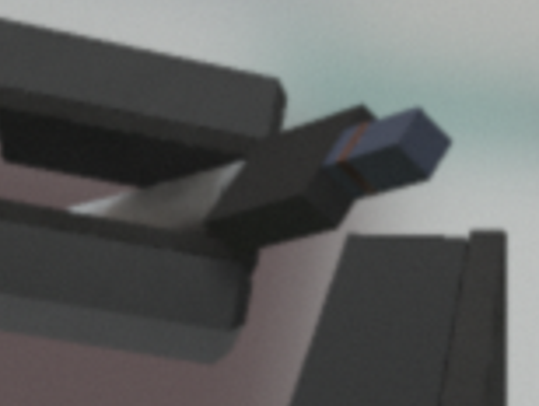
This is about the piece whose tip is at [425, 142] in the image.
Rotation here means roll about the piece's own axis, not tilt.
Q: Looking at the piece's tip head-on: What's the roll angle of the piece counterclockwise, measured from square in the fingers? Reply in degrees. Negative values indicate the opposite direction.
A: -24
